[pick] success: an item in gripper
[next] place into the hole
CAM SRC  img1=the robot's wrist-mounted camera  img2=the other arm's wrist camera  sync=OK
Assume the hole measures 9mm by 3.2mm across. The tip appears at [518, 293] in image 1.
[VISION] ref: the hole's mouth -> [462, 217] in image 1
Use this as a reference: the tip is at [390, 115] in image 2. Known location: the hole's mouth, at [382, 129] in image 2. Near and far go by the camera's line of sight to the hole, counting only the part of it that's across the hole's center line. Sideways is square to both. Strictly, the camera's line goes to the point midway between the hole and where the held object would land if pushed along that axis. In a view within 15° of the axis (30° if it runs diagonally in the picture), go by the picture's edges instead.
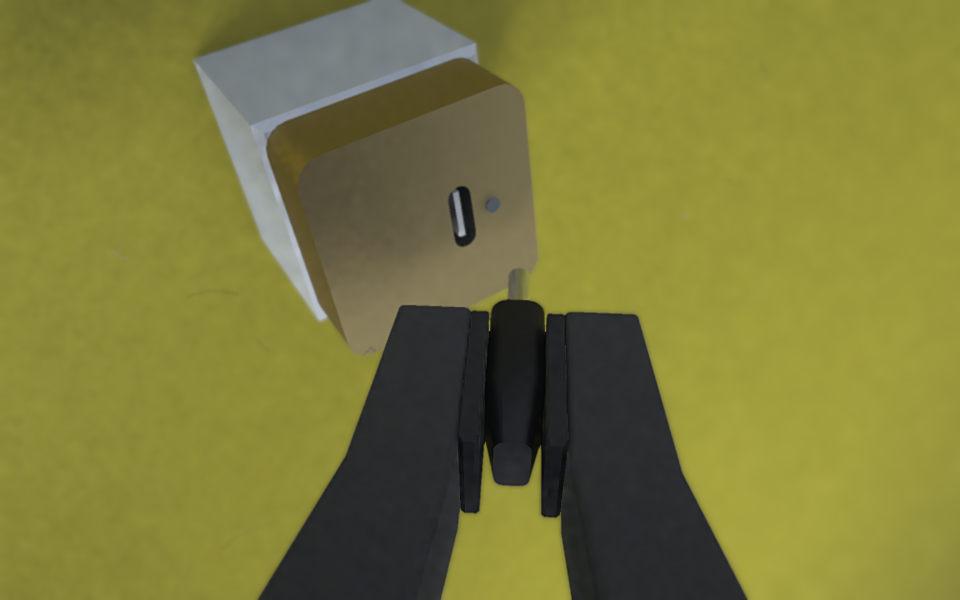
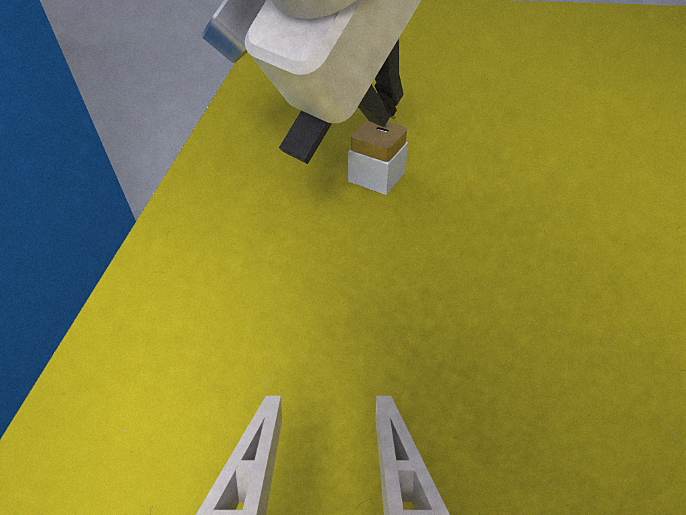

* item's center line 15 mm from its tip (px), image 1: [514, 386]
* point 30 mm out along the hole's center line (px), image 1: [613, 350]
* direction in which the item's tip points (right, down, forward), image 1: [0.07, -0.67, 0.74]
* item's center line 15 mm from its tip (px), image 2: [385, 104]
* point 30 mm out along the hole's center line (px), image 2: [384, 87]
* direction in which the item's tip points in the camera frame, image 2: [0.30, 0.21, 0.93]
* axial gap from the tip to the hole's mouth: 1.16 cm
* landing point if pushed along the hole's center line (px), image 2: [389, 131]
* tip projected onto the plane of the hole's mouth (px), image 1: [469, 248]
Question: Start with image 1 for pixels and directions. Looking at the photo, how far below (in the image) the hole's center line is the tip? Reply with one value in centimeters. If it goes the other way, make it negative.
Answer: +0.23
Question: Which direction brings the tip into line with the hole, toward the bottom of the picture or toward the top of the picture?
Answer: up
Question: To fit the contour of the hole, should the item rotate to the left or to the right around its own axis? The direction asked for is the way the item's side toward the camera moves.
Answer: left
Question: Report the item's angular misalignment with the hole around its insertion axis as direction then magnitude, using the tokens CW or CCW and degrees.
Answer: CW 7
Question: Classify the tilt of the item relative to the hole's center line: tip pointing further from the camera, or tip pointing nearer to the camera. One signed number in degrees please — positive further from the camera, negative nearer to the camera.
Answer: +20
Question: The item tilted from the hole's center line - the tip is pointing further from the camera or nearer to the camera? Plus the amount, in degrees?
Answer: 20° further
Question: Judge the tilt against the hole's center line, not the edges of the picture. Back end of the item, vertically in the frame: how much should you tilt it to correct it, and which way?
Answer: 29°, up
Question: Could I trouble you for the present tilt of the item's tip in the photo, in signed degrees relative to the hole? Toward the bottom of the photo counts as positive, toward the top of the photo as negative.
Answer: -29°
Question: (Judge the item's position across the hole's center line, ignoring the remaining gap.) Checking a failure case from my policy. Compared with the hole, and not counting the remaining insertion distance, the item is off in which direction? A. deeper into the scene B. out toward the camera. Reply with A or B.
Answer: A
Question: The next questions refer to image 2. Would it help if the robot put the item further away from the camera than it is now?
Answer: Yes
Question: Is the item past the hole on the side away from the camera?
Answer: No
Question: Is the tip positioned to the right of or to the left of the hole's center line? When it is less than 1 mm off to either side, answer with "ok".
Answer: right
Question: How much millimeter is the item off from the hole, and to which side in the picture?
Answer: 4.7 mm to the right
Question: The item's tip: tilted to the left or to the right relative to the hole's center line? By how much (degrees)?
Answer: 14° right
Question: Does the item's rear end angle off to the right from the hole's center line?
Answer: no
